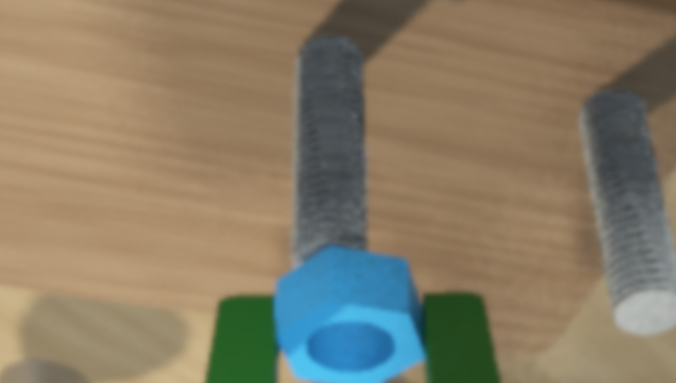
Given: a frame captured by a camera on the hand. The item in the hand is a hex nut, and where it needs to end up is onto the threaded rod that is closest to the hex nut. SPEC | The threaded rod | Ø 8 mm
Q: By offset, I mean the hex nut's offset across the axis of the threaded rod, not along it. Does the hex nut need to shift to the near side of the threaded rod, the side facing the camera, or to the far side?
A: far

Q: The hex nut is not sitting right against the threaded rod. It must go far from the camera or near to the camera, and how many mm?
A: Far from the camera, by 1.5 mm.

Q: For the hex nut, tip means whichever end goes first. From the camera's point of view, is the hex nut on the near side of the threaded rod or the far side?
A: The near side.

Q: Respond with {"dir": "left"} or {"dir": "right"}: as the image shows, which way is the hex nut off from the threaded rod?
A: {"dir": "right"}

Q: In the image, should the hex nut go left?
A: Yes

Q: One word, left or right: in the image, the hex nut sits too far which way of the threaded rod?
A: right
